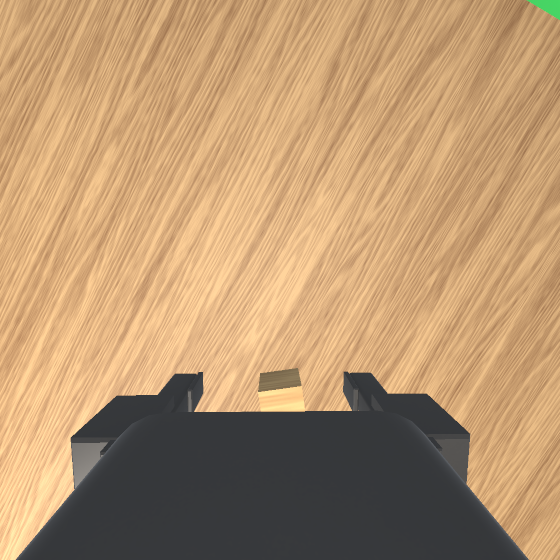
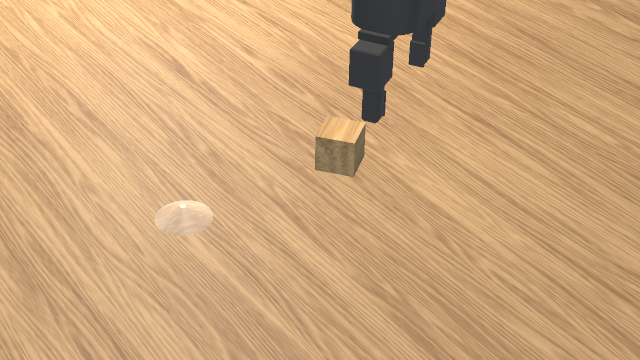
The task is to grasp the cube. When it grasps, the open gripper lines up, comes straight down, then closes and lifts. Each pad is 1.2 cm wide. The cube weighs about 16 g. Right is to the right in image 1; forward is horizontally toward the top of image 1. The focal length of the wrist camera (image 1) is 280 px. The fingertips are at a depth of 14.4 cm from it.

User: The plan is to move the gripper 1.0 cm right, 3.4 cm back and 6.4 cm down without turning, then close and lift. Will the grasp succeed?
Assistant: Yes

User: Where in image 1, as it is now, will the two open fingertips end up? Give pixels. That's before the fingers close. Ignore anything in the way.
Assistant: [238, 386] and [334, 386]

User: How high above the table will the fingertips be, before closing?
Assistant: 0.7 cm

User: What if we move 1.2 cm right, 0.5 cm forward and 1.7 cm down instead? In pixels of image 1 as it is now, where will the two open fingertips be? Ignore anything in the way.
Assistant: [232, 360] and [357, 360]

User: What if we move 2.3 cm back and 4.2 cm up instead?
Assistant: [176, 495] and [369, 492]

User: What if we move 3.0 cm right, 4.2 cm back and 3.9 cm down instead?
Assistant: [264, 414] and [371, 413]
